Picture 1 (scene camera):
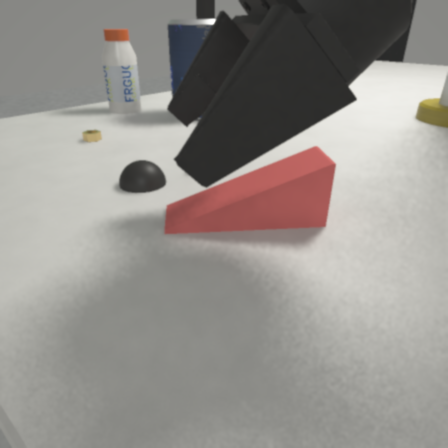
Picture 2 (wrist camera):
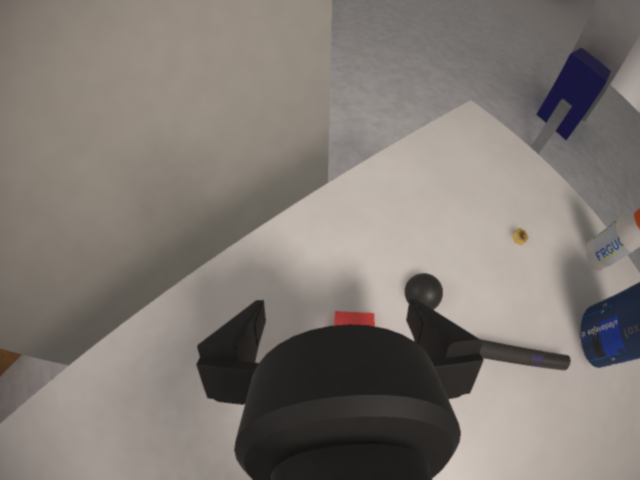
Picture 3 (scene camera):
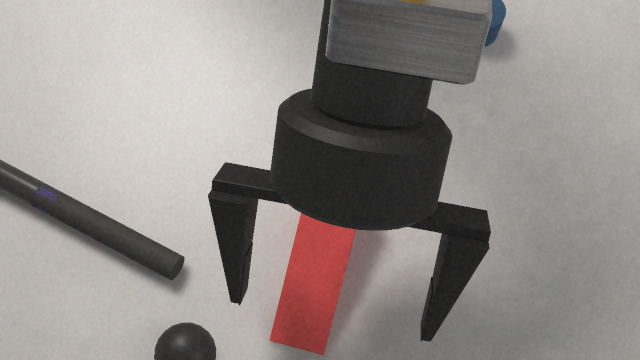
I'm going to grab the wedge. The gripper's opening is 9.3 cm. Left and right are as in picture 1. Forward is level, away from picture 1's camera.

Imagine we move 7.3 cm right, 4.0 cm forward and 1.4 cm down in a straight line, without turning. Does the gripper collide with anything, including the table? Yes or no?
No
